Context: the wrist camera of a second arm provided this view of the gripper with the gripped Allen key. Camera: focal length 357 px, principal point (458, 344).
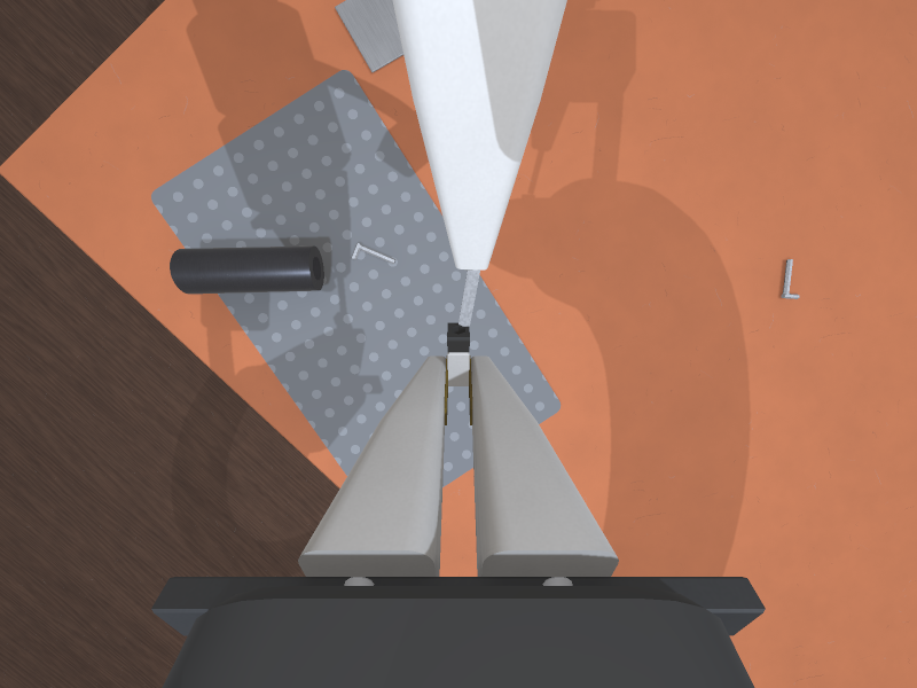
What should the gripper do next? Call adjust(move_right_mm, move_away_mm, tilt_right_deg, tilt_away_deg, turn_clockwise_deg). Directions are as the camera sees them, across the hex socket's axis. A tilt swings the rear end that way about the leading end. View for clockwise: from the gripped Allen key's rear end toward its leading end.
adjust(-1.9, -2.5, -9, -9, -3)
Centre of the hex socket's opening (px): (458, 329)
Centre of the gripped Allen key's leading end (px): (464, 324)
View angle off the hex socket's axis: 54°
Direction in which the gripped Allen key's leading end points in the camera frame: [-0.15, 0.86, 0.48]

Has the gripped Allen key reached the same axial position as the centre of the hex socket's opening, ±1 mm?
Yes
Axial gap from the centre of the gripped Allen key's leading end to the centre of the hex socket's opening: 0.6 mm
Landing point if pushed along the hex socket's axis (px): (464, 325)
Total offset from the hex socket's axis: 3.1 mm
